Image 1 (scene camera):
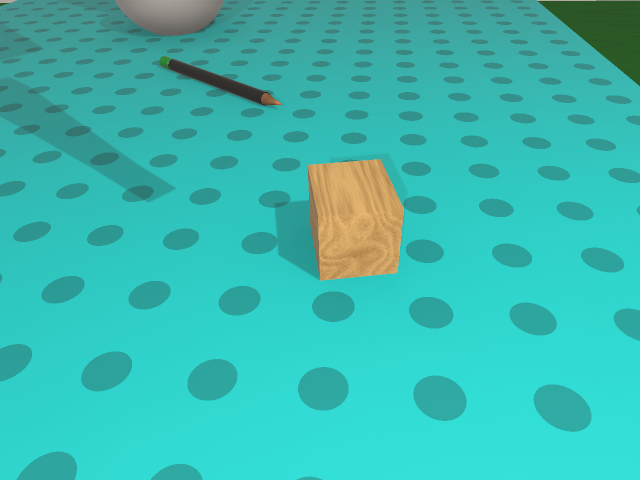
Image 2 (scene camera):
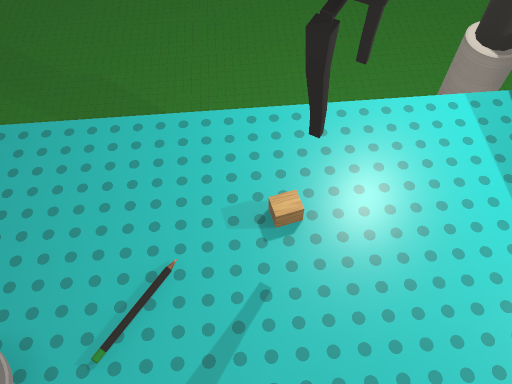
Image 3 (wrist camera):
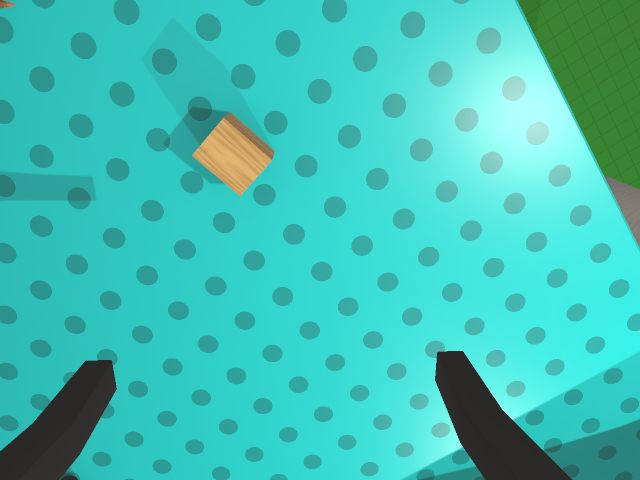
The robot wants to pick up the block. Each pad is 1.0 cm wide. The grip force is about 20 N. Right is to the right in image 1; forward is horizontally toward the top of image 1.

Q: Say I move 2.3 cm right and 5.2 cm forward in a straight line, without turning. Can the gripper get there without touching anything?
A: Yes.
